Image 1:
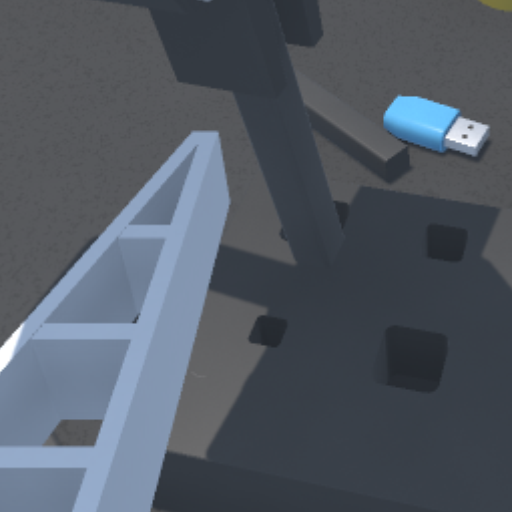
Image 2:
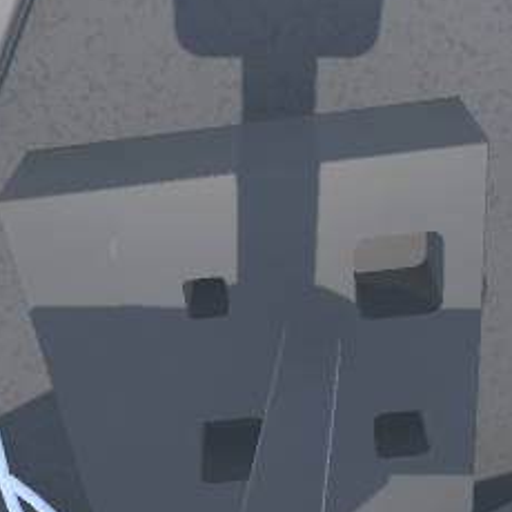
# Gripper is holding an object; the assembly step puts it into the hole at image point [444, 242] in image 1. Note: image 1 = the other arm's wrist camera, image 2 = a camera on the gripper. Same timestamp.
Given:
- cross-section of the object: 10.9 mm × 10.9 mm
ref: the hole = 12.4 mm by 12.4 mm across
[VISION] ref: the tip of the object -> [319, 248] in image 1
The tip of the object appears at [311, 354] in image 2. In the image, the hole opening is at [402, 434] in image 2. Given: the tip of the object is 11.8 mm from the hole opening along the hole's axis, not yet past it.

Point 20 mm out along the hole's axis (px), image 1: [443, 194]
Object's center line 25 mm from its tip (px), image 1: [300, 191]
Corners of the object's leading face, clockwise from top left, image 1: [309, 227], [346, 236], [329, 270], [292, 260]
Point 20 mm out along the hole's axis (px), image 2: [415, 491]
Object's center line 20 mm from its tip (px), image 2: [302, 406]
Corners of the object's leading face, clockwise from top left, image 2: [283, 326], [341, 330], [337, 381], [282, 377]
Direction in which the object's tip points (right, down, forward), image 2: [0.13, -0.57, 0.81]
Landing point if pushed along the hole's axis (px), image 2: [308, 325]
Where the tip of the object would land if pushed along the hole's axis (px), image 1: [323, 276]

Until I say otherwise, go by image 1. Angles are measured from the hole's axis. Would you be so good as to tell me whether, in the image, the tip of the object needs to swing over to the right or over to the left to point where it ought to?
It needs to swing 6° over to the left.

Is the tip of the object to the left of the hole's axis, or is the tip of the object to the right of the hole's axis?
Left

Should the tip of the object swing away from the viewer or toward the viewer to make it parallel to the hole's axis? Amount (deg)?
5 degrees toward

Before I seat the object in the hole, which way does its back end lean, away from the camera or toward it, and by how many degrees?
Toward the camera, by 5 degrees.

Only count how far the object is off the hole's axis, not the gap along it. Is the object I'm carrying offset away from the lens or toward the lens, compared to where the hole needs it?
It's offset toward the lens.

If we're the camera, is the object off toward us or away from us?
toward us

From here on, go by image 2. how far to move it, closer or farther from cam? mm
farther, 31.5 mm

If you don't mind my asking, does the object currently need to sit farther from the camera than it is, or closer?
farther
